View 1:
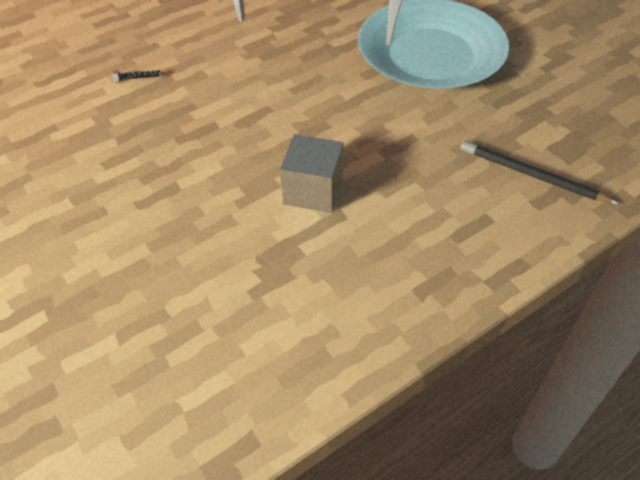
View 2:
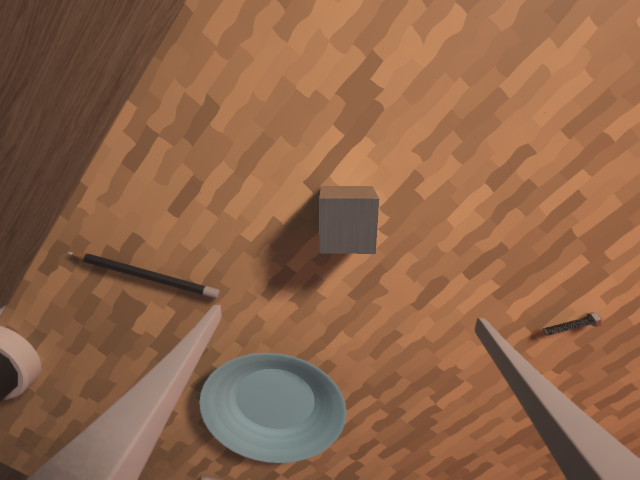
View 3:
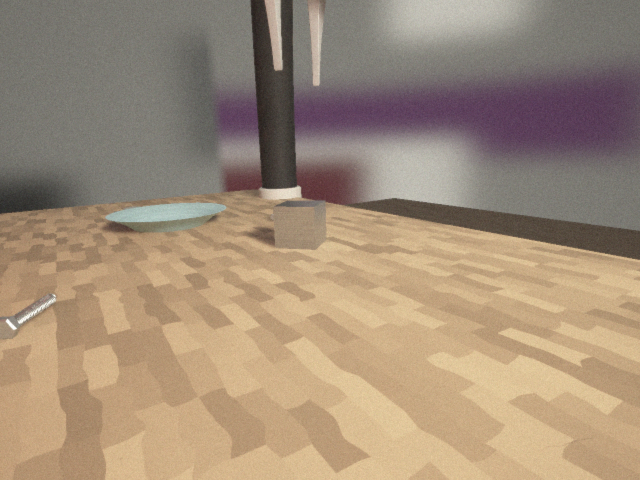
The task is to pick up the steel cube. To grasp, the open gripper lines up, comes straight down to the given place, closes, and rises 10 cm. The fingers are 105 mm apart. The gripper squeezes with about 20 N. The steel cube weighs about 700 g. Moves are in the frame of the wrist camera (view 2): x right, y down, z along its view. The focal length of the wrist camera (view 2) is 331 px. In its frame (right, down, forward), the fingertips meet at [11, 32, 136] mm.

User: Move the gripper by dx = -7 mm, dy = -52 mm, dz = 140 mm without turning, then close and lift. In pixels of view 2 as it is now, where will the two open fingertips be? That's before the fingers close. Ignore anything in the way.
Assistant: [262, 213] and [387, 218]

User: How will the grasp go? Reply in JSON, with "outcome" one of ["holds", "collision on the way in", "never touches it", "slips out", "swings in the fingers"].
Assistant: {"outcome": "holds"}

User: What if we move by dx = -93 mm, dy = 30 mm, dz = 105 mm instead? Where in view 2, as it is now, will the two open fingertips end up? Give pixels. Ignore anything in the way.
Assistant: [136, 320] and [279, 327]

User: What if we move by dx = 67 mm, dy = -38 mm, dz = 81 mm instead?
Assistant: [358, 227] and [519, 234]

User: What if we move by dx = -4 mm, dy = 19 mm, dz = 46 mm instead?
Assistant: [238, 327] and [428, 337]

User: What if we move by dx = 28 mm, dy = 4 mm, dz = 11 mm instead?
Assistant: [290, 315] and [526, 327]
